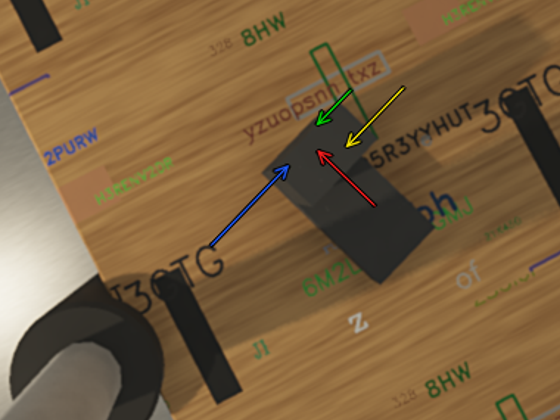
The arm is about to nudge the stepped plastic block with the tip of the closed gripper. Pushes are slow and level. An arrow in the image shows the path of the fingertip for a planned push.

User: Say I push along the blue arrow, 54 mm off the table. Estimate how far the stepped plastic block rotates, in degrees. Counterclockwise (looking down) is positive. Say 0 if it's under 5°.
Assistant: -12
